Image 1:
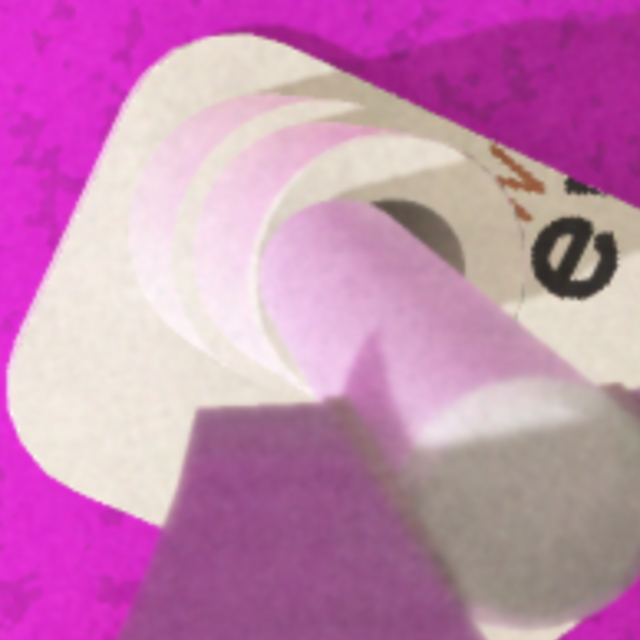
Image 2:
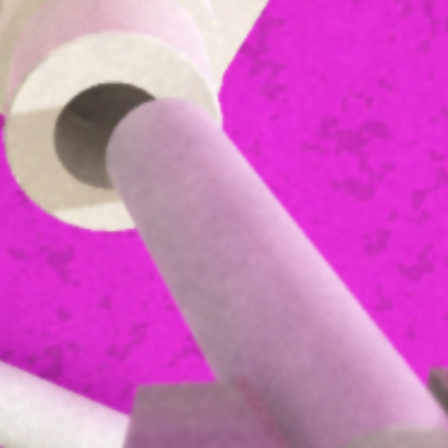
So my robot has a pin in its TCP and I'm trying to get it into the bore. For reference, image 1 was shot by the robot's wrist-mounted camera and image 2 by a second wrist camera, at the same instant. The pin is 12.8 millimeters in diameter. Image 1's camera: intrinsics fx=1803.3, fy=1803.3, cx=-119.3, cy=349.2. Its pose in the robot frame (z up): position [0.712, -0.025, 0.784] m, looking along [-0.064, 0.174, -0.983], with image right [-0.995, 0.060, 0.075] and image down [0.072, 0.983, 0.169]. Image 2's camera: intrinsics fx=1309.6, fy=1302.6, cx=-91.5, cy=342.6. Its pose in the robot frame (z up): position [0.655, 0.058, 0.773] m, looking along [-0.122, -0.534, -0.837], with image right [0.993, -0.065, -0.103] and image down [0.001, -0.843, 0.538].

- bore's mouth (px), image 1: [390, 275]
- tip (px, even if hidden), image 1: [336, 273]
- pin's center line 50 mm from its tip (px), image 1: [463, 427]
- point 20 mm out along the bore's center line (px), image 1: [486, 310]
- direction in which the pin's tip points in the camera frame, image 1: [0.10, -0.21, 0.97]
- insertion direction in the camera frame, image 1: [-0.08, -0.17, 0.98]
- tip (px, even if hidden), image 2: [161, 149]
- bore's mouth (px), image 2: [111, 136]
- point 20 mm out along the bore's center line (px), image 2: [117, 218]
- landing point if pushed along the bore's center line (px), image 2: [160, 142]
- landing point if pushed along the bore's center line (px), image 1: [328, 270]
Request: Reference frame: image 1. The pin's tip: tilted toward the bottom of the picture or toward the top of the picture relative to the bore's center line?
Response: up
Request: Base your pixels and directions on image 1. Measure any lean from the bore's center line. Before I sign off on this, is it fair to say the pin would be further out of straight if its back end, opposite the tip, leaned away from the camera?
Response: No
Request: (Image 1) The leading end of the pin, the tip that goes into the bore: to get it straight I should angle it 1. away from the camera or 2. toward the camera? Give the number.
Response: 2
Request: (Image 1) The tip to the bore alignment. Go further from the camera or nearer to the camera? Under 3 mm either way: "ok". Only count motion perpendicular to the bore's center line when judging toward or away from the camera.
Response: further
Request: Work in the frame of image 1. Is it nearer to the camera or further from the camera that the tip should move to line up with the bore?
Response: further
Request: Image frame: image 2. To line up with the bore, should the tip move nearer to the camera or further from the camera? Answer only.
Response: nearer
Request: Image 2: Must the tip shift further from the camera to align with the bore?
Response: no
